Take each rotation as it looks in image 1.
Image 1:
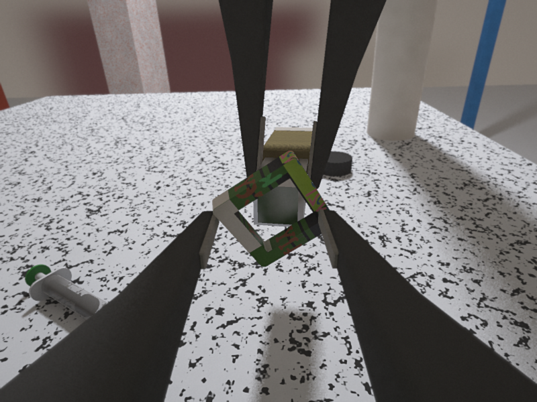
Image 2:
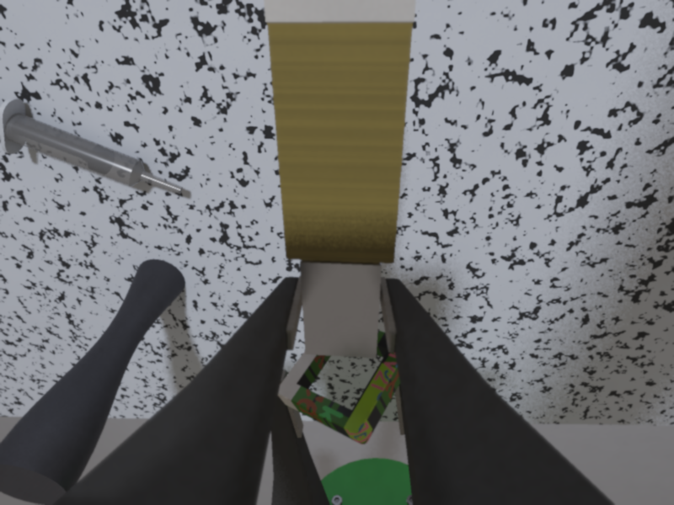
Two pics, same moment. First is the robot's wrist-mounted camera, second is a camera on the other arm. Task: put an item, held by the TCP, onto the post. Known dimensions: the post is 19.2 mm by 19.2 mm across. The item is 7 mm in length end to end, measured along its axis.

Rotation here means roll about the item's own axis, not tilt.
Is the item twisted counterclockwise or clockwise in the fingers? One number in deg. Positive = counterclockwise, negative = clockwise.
31
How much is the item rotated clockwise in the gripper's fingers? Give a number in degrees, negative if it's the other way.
-31
